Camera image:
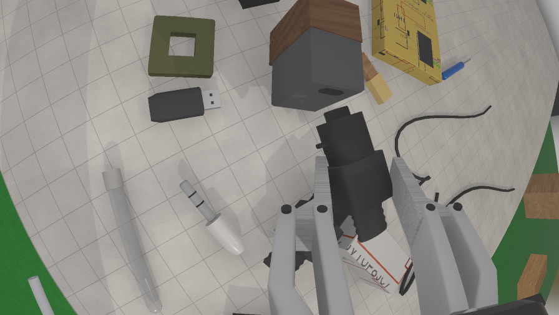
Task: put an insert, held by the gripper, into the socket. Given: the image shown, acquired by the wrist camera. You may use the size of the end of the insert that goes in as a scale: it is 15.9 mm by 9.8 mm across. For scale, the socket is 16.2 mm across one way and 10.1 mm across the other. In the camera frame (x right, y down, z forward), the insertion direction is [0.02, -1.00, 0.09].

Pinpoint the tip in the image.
(335, 109)
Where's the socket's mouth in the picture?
(331, 92)
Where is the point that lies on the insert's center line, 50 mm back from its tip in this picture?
(361, 191)
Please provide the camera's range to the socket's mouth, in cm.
16.4 cm
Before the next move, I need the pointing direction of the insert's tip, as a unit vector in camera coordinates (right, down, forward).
[-0.32, -0.95, -0.05]
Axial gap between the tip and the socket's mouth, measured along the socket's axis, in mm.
10.0 mm
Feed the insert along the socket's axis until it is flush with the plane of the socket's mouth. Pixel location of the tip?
(335, 92)
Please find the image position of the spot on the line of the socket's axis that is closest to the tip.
(331, 108)
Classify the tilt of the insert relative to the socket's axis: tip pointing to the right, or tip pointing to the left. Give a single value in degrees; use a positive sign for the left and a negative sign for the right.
18
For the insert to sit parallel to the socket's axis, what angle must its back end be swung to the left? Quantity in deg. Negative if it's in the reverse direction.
18
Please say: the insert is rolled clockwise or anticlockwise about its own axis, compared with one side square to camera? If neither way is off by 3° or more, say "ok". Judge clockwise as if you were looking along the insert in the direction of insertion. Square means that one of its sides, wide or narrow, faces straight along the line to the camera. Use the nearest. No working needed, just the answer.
clockwise
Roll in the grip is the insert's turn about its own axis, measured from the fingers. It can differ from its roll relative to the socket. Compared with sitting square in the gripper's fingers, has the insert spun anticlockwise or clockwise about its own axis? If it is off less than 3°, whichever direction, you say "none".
clockwise
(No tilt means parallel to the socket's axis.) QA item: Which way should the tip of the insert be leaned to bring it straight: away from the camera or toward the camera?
The tip should be leaned 12° away from the camera.
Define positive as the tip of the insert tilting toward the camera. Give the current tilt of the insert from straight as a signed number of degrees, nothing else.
12
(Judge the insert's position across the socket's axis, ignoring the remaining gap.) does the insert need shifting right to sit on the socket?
no
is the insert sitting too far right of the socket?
yes
